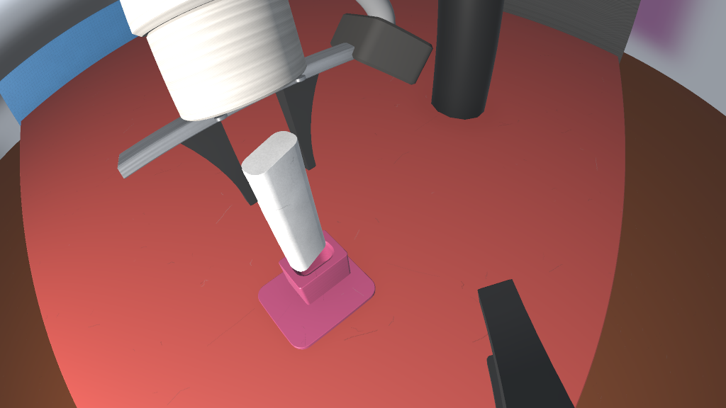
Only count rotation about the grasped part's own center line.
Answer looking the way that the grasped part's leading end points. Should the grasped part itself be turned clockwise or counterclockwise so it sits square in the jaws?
clockwise
